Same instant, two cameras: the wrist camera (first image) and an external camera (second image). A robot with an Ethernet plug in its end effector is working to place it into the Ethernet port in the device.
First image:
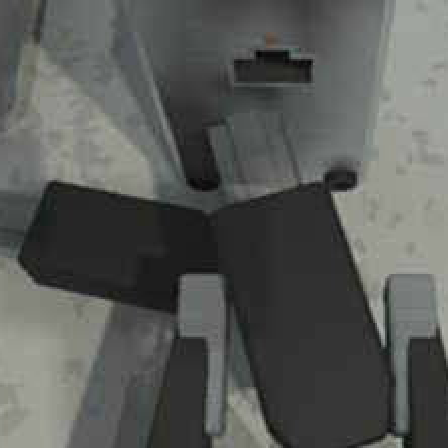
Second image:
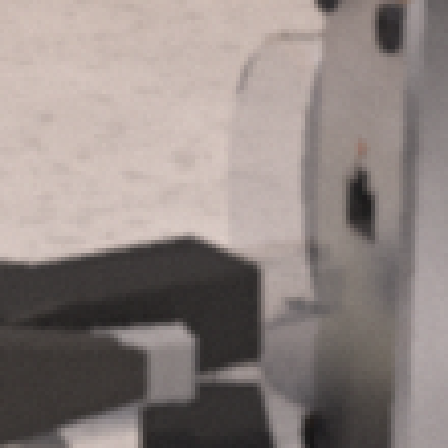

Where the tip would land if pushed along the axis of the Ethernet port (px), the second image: (347, 277)
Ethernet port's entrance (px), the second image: (361, 209)
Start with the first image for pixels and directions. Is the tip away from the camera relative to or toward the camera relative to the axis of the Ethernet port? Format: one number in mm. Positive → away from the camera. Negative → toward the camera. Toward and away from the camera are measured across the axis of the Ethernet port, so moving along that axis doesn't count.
11
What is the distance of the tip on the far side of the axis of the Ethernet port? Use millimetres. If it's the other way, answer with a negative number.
11
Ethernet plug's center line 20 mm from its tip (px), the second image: (195, 303)
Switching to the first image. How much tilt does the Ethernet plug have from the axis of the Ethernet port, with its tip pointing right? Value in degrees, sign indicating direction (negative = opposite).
-17
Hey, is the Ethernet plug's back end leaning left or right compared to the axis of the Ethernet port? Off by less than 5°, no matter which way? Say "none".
Right
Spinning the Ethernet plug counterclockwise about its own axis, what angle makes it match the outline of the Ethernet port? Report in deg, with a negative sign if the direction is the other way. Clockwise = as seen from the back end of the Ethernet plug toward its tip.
0
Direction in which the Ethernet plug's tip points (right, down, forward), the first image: [-0.29, -0.86, 0.41]
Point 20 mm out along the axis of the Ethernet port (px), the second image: (217, 218)
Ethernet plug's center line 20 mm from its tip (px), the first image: (278, 239)
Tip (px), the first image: (244, 128)
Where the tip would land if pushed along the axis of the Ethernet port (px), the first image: (245, 107)
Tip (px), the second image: (319, 279)
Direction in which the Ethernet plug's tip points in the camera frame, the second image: [0.81, -0.11, 0.58]
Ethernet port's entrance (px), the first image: (273, 71)
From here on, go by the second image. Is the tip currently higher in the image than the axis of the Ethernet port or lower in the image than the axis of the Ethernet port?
Lower
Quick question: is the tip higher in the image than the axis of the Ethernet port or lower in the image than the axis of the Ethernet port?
Lower
